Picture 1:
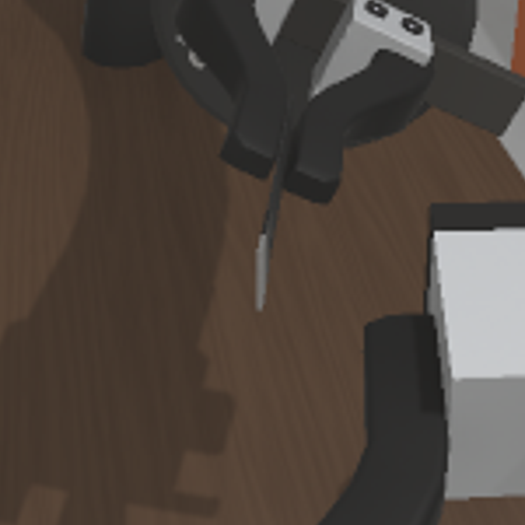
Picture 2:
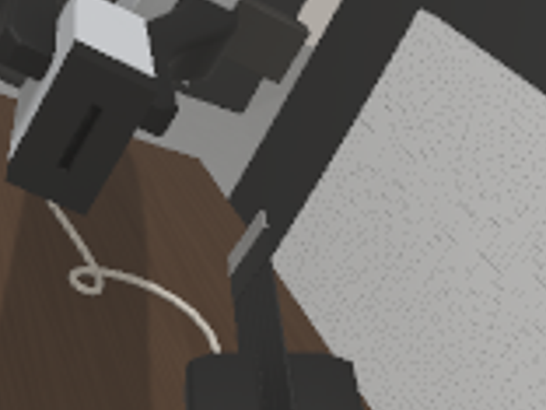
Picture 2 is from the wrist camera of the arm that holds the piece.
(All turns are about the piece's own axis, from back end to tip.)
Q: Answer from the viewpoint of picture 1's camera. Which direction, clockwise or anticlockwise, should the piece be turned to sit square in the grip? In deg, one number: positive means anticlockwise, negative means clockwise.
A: -23.6

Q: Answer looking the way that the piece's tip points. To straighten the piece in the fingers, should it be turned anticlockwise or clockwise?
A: Anticlockwise

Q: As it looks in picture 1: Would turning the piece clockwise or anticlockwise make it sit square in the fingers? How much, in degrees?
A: 23.6 degrees clockwise
